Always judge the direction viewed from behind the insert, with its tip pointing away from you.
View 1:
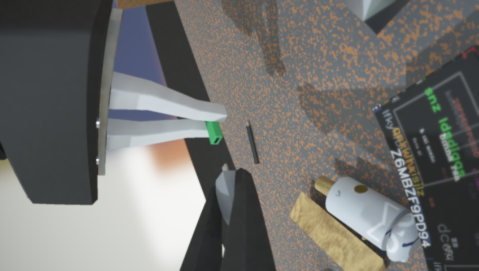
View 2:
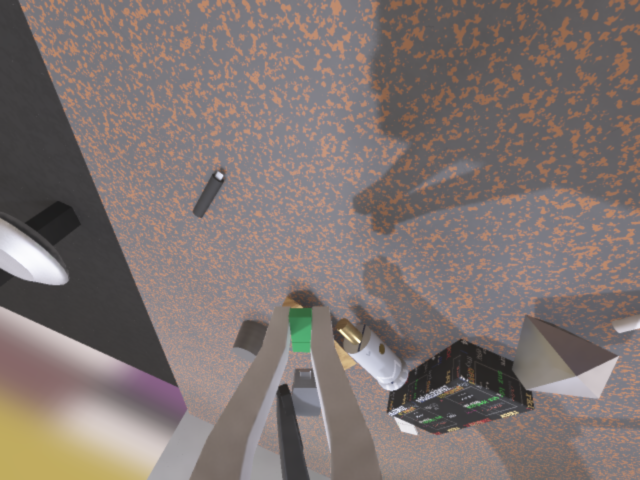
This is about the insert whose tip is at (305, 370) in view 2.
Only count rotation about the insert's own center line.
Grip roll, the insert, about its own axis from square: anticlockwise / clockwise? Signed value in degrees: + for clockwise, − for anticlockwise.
-22.8
